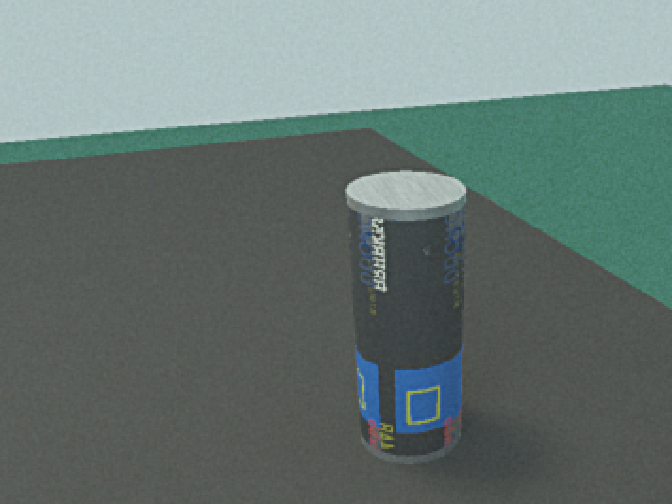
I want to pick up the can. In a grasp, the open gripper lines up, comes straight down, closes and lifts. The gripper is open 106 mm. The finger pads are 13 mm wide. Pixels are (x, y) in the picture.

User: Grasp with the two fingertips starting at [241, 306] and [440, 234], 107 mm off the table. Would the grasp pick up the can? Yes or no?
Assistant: No
